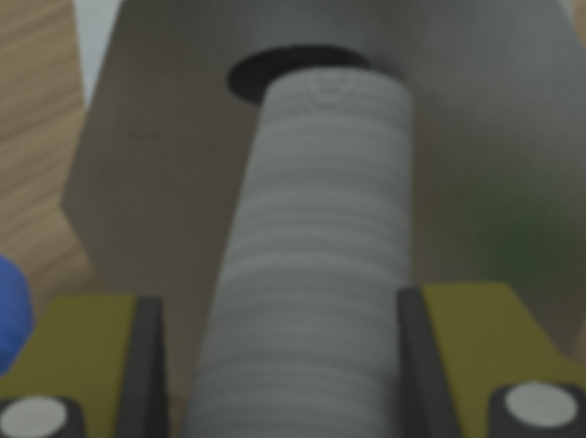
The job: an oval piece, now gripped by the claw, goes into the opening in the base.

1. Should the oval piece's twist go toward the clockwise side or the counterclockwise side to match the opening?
counterclockwise
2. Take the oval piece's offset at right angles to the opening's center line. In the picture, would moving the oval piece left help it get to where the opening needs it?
Yes
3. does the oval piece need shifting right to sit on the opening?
no
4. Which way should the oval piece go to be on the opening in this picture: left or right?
left
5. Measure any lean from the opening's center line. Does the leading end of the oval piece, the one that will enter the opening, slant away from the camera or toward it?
toward
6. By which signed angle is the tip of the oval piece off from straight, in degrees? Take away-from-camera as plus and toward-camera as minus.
-6°
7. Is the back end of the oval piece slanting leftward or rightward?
It slants leftward.
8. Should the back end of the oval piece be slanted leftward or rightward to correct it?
It should be slanted rightward.
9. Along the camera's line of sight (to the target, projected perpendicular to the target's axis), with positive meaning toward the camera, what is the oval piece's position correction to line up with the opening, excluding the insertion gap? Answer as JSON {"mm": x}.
{"mm": 2}
